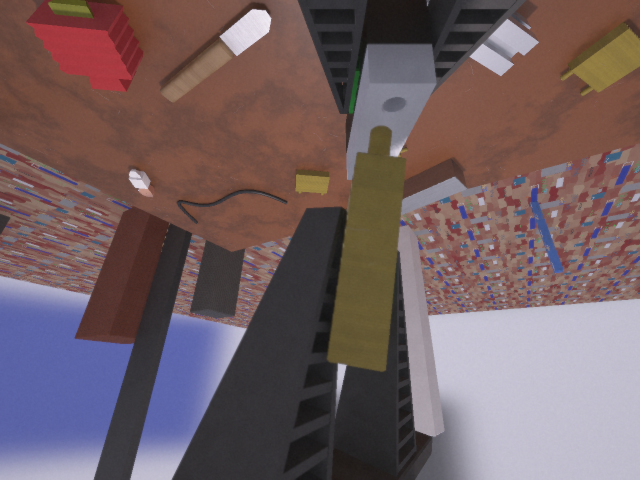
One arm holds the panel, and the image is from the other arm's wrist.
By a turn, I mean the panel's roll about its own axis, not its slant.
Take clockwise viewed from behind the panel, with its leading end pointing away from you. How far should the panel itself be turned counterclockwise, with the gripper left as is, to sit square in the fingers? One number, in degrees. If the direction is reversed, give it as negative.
29.7
